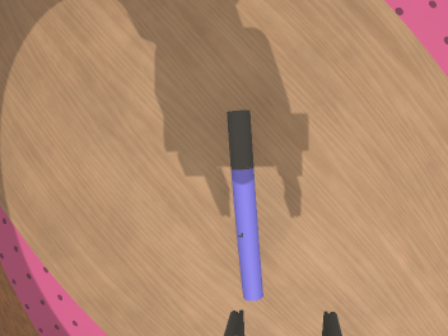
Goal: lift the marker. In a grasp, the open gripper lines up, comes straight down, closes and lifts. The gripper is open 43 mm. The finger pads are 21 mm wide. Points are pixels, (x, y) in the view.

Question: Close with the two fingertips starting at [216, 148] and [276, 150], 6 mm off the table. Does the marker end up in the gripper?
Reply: Yes
